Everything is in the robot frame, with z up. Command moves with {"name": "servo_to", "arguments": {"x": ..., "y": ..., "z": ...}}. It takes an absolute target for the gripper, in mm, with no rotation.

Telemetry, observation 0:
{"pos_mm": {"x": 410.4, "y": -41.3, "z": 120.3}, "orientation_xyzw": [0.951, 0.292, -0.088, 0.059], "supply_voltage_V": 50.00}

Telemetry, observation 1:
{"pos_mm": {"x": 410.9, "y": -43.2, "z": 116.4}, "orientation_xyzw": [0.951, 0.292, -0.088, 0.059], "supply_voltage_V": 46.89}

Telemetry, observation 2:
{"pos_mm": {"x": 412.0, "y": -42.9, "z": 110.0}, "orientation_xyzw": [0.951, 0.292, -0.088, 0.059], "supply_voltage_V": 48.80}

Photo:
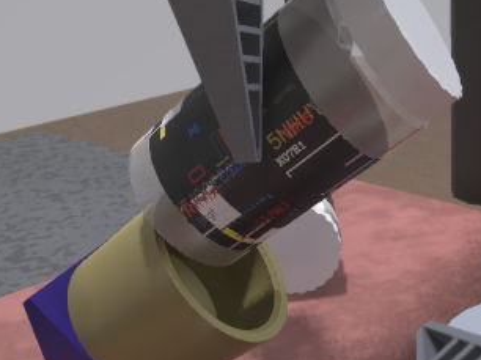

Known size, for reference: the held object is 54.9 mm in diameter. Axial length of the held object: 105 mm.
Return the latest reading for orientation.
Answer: [0.951, 0.292, -0.088, 0.059]
